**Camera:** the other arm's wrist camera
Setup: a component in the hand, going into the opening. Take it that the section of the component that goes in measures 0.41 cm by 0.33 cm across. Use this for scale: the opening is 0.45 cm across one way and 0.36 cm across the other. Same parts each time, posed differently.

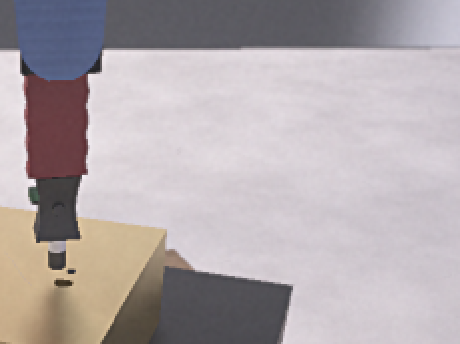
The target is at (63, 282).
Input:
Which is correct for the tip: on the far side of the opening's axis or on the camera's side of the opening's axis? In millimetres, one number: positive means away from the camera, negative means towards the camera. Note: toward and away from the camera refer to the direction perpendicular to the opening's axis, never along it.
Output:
+3

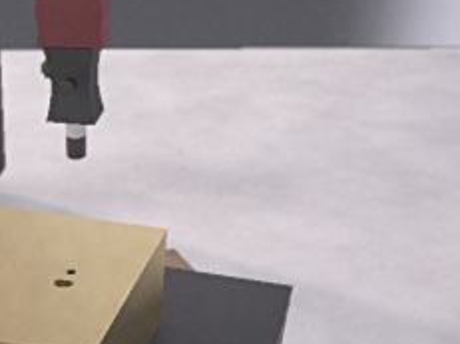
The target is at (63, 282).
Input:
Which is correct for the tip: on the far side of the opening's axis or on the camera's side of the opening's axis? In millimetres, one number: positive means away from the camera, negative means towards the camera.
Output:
-1

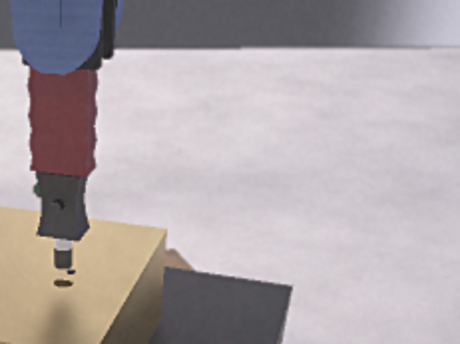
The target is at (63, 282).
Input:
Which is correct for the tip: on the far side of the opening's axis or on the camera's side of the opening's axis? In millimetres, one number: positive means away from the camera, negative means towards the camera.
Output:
0

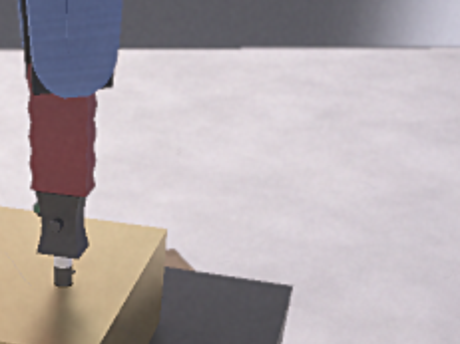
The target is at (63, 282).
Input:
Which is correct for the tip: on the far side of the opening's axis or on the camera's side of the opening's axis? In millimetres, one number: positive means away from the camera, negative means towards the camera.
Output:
0

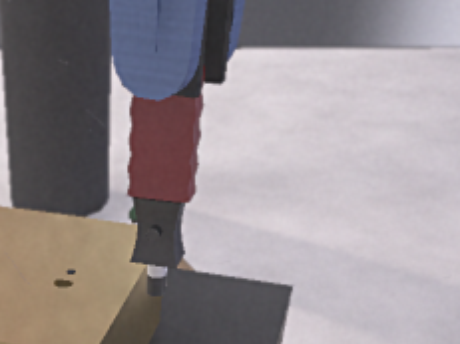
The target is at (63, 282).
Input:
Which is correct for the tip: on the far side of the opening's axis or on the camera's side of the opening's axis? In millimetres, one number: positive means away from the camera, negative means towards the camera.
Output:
-6

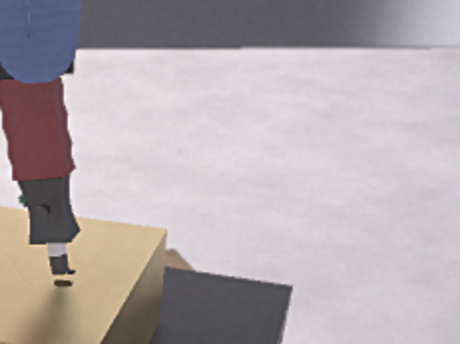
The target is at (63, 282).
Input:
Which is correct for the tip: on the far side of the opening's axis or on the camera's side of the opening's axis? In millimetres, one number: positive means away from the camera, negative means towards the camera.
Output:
+1

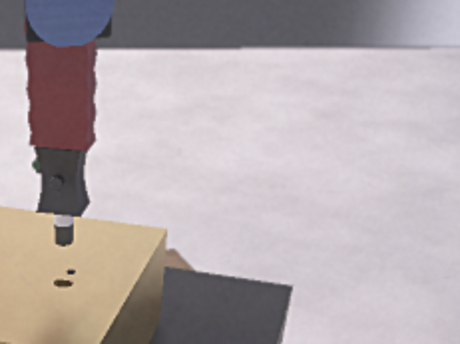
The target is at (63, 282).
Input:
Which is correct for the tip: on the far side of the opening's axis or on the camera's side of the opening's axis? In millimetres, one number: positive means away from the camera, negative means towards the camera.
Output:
+1

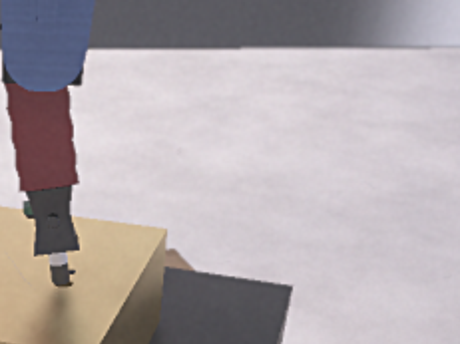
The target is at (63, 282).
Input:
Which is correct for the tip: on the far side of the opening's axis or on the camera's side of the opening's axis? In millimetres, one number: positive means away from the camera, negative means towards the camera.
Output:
-2
